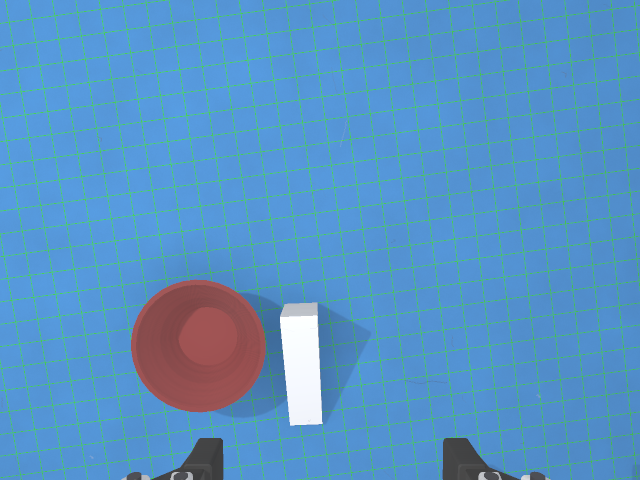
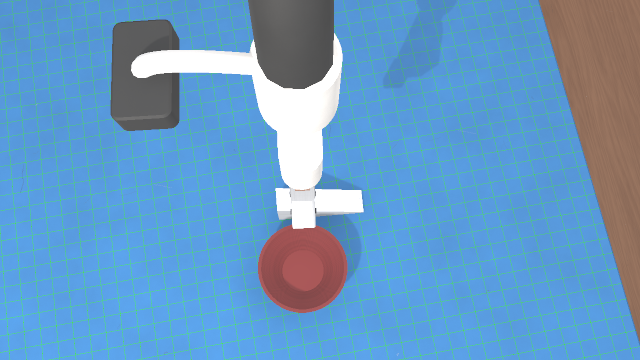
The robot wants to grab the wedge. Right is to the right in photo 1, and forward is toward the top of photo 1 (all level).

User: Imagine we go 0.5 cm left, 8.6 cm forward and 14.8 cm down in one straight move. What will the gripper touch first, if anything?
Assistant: Nothing
